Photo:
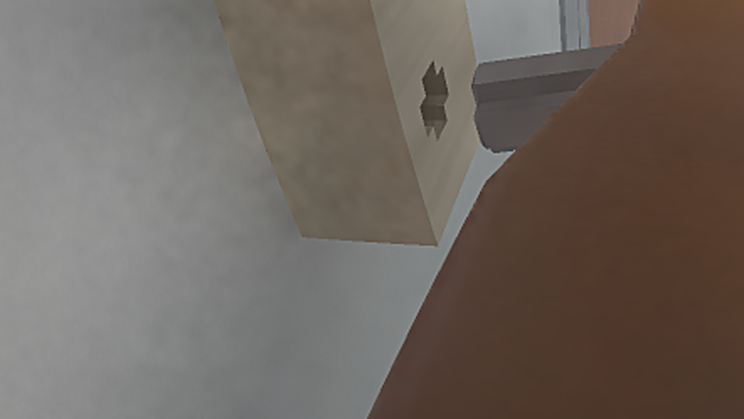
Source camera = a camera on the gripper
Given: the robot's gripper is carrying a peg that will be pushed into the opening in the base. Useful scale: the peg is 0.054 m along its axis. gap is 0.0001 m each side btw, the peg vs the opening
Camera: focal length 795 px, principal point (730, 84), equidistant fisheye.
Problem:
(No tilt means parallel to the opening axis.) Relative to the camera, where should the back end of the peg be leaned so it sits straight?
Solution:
Toward the camera
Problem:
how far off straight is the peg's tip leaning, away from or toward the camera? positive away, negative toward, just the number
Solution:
-4°
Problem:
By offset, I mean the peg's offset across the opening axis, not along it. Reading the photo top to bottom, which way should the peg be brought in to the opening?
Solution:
Toward the top
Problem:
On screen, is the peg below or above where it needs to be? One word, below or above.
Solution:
below
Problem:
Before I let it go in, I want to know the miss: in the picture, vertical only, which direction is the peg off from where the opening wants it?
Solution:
Down
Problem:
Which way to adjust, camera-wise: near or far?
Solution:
Far.
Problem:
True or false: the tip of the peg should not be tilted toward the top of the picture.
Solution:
False
